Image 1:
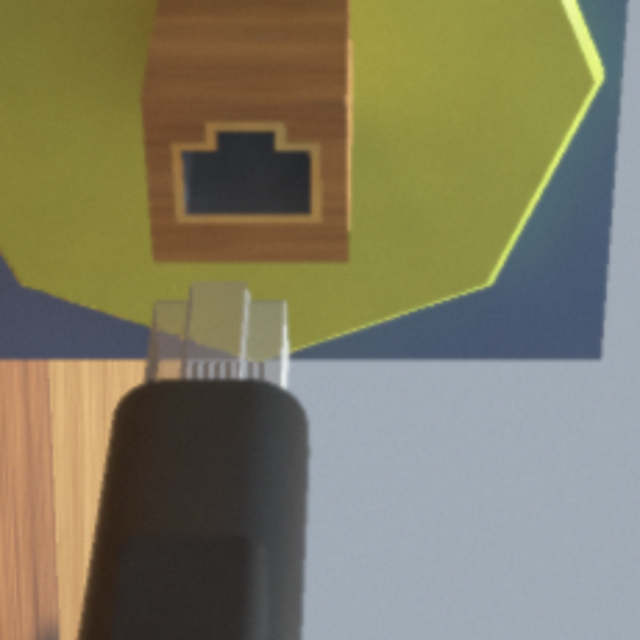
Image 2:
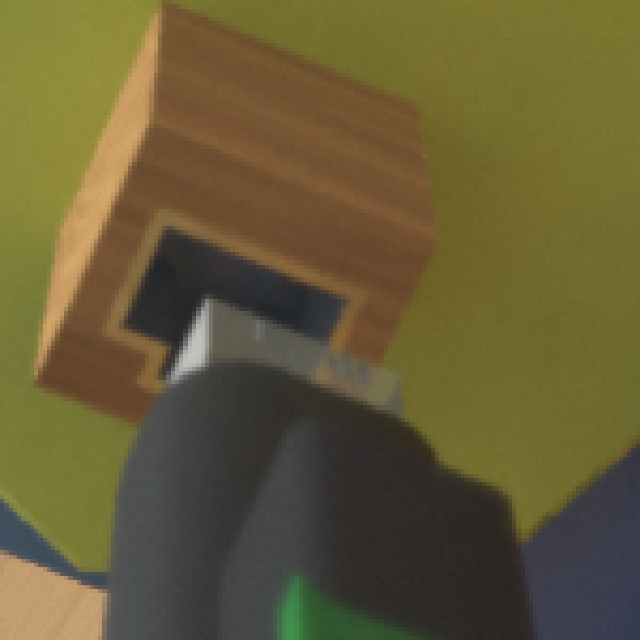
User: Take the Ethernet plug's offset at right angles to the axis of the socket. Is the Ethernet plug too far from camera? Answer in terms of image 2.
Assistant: No

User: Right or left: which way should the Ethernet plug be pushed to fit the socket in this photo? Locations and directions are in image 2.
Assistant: It should be pushed to the left.

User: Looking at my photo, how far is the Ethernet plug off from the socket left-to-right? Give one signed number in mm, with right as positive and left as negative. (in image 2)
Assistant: +3 mm
